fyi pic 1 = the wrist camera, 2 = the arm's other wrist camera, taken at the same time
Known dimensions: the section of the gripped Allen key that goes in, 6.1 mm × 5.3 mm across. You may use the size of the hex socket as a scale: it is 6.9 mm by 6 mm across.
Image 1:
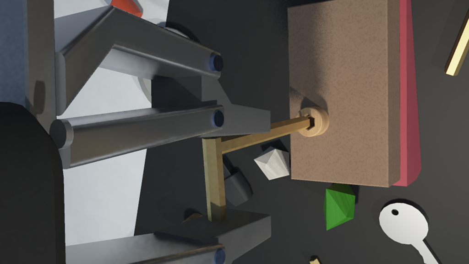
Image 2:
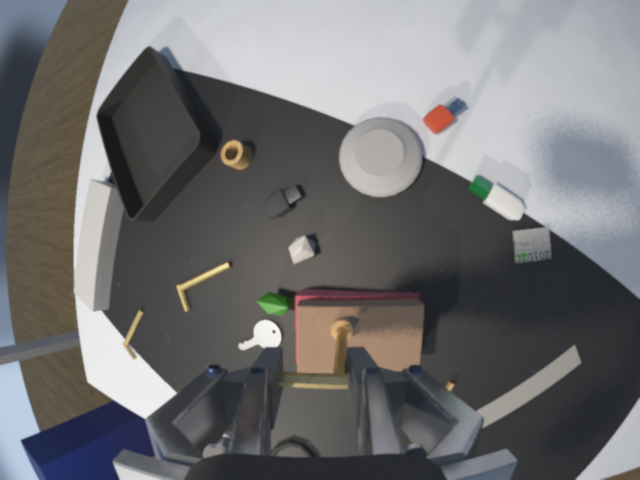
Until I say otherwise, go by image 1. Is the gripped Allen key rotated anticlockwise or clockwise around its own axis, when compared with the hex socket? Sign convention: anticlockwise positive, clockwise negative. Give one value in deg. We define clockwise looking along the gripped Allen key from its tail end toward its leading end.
0
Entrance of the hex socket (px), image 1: (307,121)
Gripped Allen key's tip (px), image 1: (304,122)
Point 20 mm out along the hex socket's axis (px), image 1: (287,124)
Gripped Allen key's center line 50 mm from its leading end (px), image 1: (243,138)
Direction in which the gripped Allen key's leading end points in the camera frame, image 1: [0.57, -0.13, 0.81]
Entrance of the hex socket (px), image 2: (342,331)
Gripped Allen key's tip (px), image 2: (342,330)
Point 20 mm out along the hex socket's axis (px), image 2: (344,341)
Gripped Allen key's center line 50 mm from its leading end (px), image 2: (341,363)
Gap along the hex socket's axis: 0.0019 m
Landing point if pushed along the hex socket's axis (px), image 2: (342,330)
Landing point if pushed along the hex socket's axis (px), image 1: (306,122)
